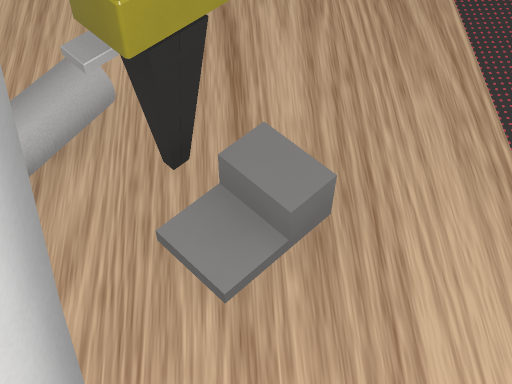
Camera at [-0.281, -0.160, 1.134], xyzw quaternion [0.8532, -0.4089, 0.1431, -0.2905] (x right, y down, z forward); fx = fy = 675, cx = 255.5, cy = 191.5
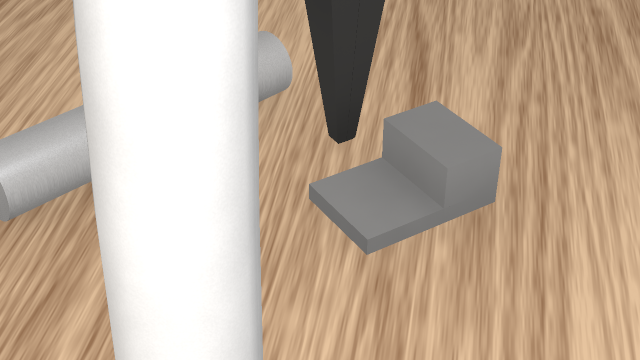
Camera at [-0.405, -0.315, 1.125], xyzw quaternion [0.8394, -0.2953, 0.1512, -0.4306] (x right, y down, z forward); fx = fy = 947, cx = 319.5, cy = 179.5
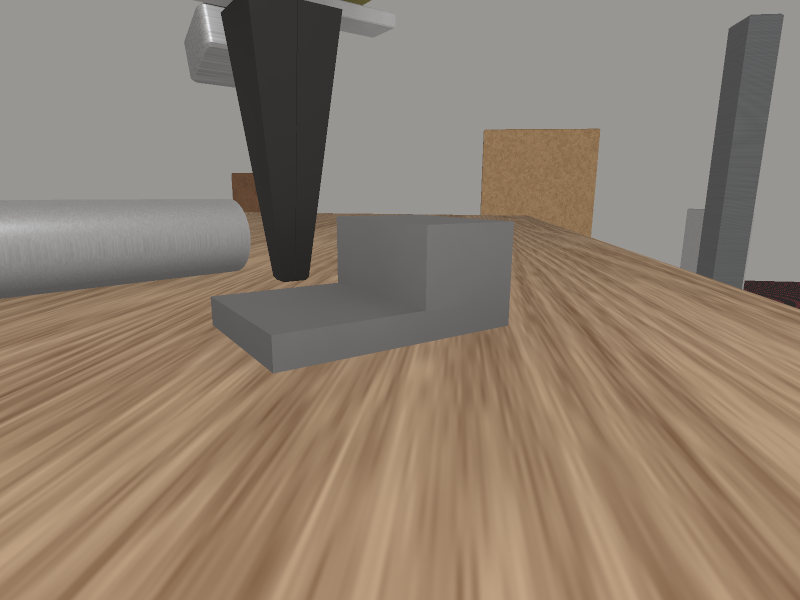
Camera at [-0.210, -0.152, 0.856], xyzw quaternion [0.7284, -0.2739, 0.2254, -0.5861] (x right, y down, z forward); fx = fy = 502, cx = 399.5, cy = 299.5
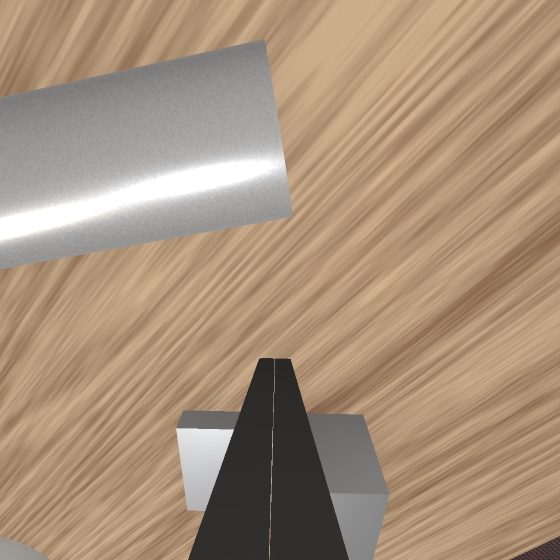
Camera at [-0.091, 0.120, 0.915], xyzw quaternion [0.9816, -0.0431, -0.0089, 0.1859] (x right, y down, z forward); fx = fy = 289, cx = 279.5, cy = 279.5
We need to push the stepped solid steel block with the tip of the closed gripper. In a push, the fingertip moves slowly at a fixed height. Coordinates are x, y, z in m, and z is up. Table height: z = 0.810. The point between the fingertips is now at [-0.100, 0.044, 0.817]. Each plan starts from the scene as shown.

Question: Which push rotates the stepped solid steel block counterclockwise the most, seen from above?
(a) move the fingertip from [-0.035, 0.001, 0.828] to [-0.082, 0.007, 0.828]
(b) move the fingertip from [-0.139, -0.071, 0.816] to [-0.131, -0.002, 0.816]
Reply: (a)
